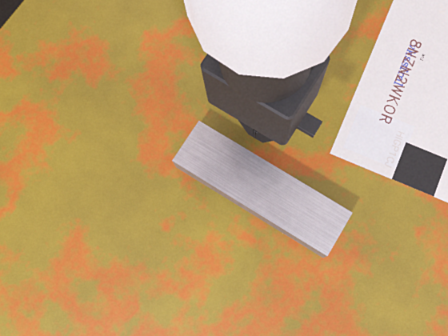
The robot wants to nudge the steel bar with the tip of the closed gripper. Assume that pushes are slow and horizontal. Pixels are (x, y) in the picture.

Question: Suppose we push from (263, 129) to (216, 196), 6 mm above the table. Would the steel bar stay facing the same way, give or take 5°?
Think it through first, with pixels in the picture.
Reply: In the picture, it goes mostly down.
The center of mass is at (260, 189).
The push's line passes left of the center of mass.
Pushing down, left of the center of mass, turns it counterclockwise.
Answer: No
